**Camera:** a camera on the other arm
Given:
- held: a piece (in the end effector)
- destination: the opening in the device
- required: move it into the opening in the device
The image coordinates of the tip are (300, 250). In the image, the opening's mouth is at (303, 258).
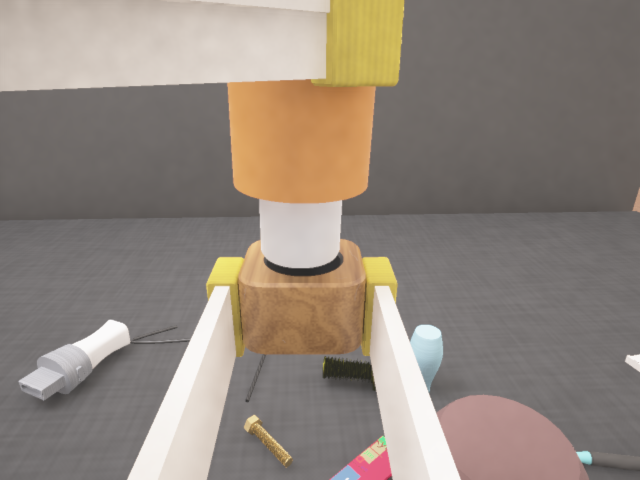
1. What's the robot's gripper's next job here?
Tilt the piece's top 2 deg to the far side, pivoting on its tip. Move the piece 0.0010 m right and 0.0059 m to the far side. Then push it straight in.

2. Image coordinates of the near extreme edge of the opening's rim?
(304, 275)

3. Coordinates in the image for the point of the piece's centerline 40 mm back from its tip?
(302, 98)

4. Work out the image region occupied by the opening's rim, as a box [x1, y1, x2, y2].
[266, 243, 340, 274]

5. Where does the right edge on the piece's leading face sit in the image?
(337, 250)

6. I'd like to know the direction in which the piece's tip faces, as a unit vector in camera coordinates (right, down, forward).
[-0.03, 0.91, 0.42]

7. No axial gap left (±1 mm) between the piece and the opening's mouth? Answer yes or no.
No

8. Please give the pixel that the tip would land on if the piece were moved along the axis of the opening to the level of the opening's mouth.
(300, 267)

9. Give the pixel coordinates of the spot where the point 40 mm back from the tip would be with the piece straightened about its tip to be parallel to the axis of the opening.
(298, 97)
